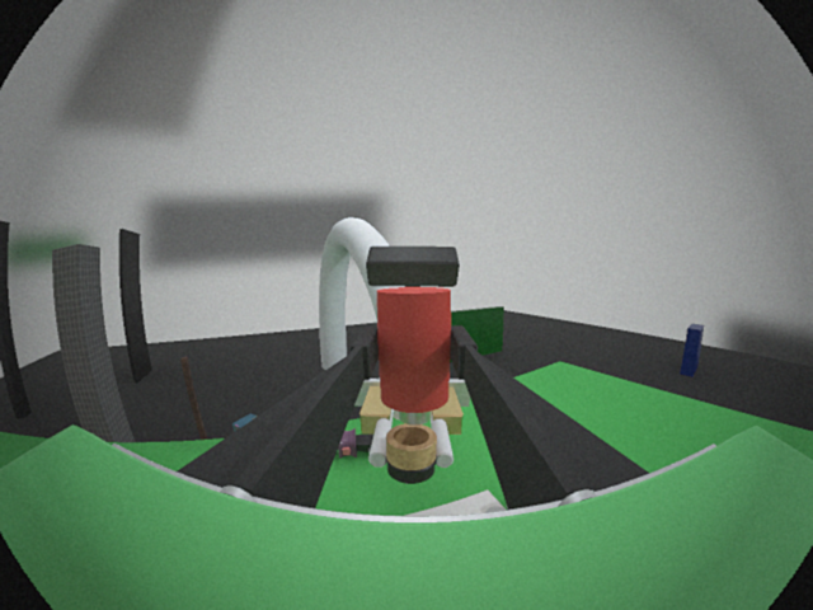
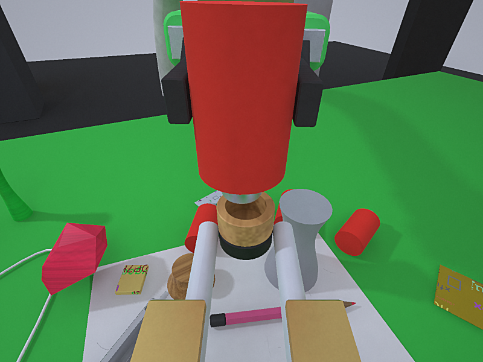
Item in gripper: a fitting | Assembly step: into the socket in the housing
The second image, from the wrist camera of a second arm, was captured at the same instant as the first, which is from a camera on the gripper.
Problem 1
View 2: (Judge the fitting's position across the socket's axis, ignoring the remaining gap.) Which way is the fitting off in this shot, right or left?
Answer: It's off to the left.

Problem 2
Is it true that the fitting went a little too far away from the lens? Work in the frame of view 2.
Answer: No
